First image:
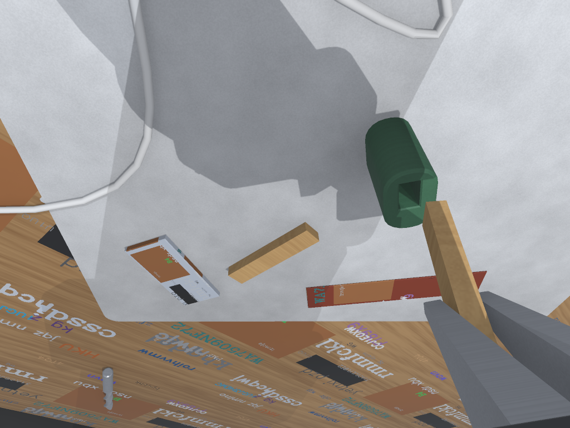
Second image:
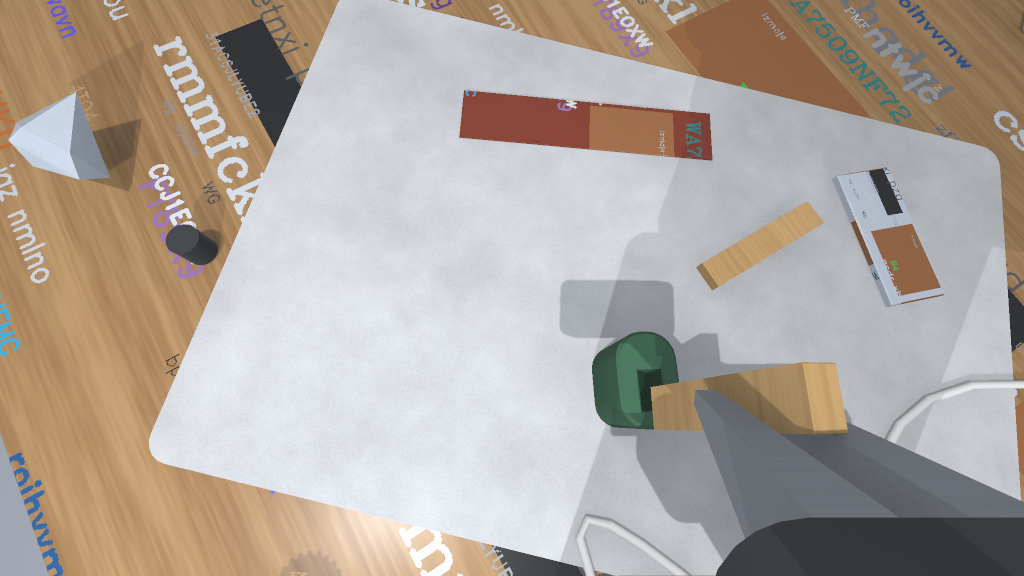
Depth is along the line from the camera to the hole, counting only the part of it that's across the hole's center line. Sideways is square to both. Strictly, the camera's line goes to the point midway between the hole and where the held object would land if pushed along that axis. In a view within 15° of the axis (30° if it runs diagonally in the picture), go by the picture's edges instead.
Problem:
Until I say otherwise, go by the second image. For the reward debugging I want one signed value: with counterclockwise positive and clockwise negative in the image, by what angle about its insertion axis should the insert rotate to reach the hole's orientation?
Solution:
2°
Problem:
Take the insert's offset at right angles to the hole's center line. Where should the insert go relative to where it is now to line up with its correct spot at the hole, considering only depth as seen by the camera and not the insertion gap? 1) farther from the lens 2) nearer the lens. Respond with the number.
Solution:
1
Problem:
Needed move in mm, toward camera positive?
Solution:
-4.8 mm
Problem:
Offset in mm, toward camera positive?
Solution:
4.8 mm
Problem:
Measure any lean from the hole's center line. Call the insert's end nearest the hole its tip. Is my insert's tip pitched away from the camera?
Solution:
No.
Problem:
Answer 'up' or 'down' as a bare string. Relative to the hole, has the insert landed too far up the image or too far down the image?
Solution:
down
